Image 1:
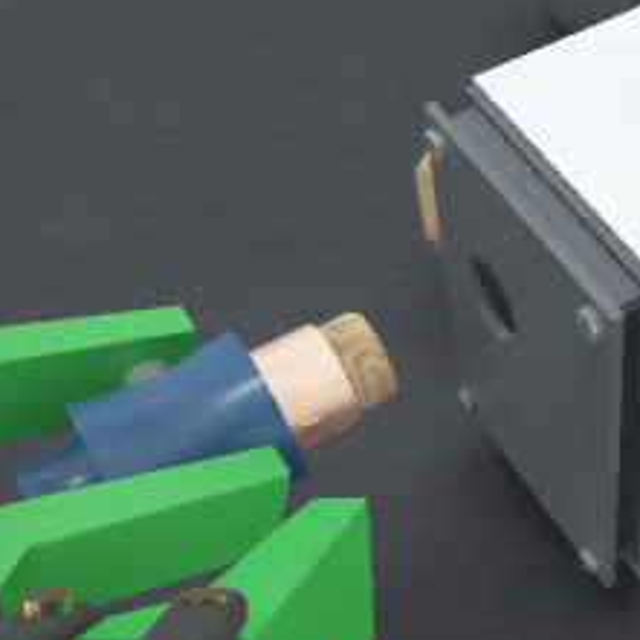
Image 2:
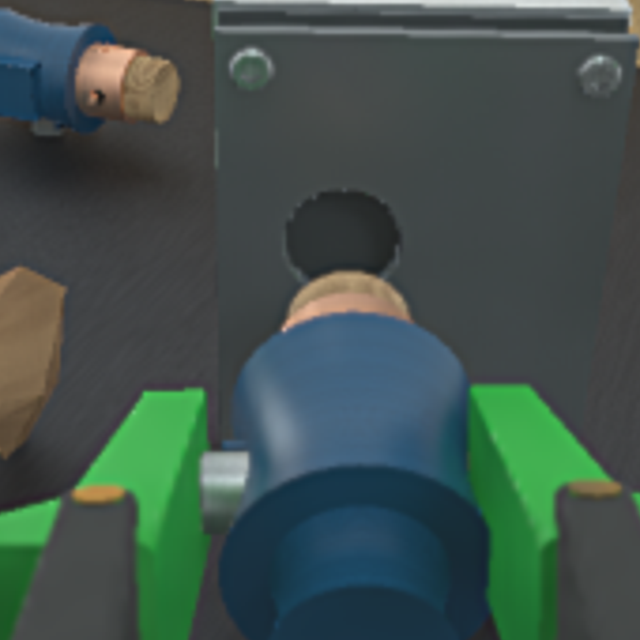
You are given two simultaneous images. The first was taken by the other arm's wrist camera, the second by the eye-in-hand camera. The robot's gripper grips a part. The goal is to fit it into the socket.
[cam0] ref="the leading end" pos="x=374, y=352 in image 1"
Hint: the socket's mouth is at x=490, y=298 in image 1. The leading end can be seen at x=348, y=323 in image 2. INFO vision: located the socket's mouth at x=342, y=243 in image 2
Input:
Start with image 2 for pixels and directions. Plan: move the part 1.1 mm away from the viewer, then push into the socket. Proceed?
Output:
Yes. It's already straight, so go ahead.
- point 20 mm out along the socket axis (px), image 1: x=402, y=341
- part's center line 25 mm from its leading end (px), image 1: x=255, y=410
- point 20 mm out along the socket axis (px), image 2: x=344, y=307
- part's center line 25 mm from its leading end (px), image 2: x=352, y=424
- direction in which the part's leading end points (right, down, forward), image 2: [0.00, -0.53, 0.85]
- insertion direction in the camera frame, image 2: [0.01, -0.53, 0.85]
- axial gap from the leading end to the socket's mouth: 26.3 mm
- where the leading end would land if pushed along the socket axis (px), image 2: x=344, y=237
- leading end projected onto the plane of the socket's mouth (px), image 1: x=490, y=295
